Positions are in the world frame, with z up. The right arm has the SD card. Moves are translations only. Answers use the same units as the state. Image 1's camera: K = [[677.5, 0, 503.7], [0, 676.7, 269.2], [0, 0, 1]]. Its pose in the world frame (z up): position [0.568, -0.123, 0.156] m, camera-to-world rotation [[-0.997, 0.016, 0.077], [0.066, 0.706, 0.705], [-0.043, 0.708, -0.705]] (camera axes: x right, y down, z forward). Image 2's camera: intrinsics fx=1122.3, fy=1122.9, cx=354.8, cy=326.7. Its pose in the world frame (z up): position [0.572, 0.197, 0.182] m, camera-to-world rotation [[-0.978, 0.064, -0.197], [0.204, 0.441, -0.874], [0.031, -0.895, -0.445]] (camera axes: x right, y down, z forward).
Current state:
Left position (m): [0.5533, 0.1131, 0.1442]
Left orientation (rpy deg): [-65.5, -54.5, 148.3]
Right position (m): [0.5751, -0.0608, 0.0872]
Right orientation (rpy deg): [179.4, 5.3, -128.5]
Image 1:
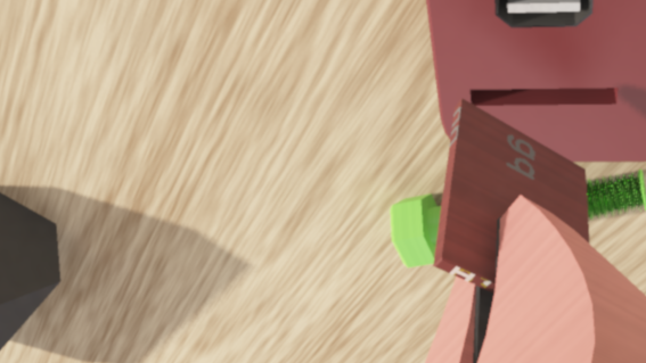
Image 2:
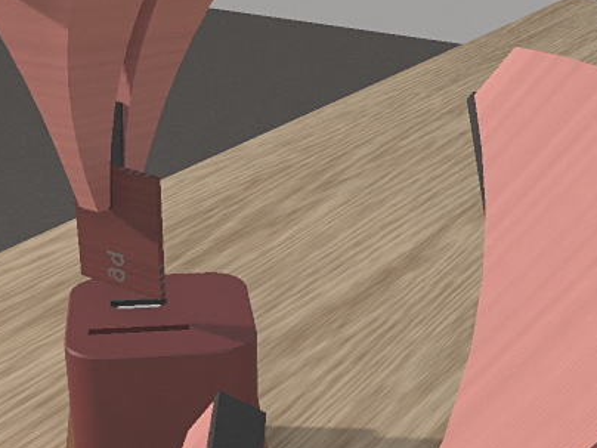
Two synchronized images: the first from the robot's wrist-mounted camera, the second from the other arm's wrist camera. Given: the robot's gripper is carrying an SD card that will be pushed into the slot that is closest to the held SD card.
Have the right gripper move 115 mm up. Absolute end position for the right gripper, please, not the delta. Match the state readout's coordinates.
[0.5751, -0.0608, 0.2022]

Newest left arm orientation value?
[-65.5, -54.5, 148.3]
